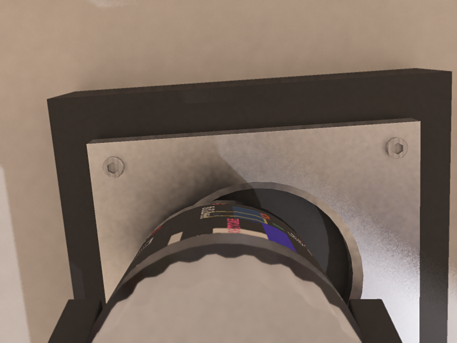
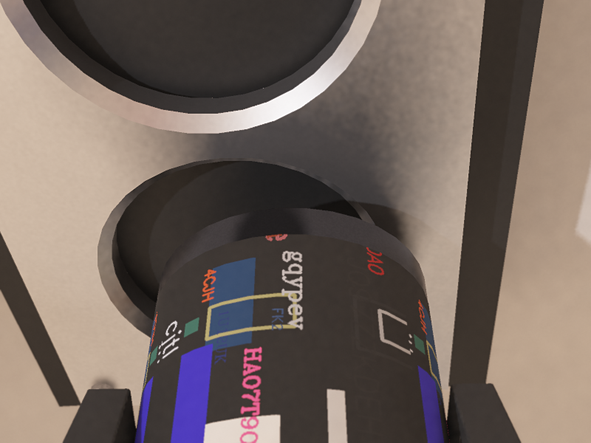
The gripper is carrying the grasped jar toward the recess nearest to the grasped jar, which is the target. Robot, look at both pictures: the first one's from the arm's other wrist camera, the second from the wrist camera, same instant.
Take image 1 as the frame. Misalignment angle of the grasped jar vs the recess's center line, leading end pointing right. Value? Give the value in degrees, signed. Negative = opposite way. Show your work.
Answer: Leading end at (223, 291)
20 mm back along its center line: (224, 324)
If it were straight, that would be at (224, 336)
The difference has a component of 1.6 px right
At about 5.21 px/mm, that's 1.6 / 5.21 = 0.3 mm
Its back end leans asin(0.3 / 20) = 1° that way, so its leading end points left
=> -1
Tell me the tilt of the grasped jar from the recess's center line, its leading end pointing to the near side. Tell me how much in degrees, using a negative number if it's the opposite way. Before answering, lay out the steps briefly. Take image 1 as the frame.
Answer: Leading end at (223, 291)
20 mm back along its center line: (224, 324)
If it were straight, that would be at (224, 336)
The difference has a component of 11.3 px to the near side
At about 4.78 px/mm, that's 11.3 / 4.78 = 2.4 mm
Its back end leans asin(2.4 / 20) = 7° that way, so its leading end points to the far side
=> -7
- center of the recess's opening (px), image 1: (259, 282)
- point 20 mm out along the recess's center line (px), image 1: (266, 323)
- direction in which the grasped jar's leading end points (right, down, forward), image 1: [-0.01, -0.09, 1.00]
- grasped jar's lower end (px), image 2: (292, 288)
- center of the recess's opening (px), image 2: (243, 274)
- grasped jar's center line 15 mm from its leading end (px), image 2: (292, 368)
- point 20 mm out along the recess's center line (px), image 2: (236, 370)
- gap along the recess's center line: 3.9 mm
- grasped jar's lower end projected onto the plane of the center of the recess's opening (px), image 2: (292, 271)
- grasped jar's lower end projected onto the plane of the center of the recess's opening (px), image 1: (223, 284)
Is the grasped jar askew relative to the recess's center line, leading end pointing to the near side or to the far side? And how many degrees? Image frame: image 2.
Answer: 7° to the near side
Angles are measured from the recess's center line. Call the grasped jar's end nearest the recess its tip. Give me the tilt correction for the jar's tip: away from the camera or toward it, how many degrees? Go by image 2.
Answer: Away from the camera, 7°
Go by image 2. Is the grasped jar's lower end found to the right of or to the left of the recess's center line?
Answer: right
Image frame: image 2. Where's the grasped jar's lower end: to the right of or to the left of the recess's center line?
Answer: right
